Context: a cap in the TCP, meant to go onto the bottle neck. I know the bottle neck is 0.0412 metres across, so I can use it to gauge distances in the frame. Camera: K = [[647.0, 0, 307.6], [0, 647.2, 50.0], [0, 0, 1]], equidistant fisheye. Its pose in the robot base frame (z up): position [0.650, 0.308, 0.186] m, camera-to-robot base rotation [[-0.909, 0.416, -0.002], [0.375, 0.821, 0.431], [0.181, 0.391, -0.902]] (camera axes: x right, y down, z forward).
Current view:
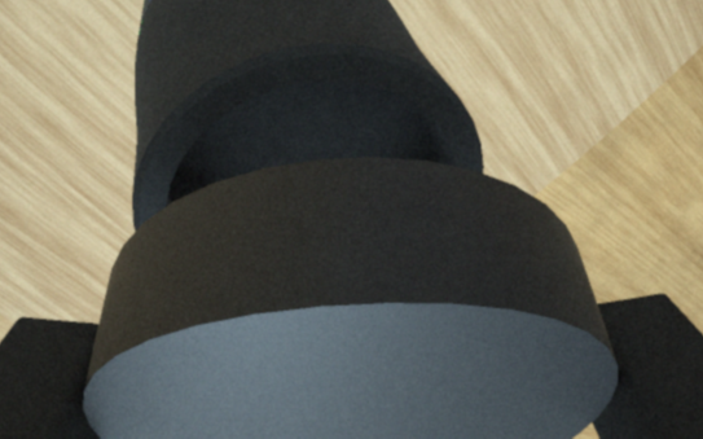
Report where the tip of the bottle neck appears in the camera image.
(316, 215)
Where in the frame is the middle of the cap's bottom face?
(347, 321)
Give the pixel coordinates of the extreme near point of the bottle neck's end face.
(270, 63)
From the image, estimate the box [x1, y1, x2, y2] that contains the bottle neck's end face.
[139, 54, 479, 332]
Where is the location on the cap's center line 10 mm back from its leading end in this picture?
(352, 415)
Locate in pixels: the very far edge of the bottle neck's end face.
(351, 323)
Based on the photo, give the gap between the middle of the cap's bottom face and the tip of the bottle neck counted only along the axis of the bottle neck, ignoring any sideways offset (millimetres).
15.0
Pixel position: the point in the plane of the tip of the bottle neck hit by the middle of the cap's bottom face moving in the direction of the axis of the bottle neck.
(316, 226)
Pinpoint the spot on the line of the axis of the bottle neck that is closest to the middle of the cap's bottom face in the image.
(347, 309)
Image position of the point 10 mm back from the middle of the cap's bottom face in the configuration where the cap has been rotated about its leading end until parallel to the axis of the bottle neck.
(373, 402)
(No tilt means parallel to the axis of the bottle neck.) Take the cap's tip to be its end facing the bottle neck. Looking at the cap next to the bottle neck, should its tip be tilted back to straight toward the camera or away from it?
Its tip should be tilted back away from the camera.
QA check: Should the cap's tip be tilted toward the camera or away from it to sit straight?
The tip should be tilted 9° away from the camera.
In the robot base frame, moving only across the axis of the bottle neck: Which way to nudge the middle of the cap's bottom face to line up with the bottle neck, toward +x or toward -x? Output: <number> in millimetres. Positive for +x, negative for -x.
-0.6
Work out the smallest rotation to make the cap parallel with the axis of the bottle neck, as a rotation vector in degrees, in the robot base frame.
[7, -13, 0]
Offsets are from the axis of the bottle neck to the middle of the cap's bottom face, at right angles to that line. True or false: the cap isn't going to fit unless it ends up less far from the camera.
True
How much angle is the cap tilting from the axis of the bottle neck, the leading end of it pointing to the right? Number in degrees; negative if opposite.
12
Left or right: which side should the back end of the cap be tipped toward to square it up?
Right
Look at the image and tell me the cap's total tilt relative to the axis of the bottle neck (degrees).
15
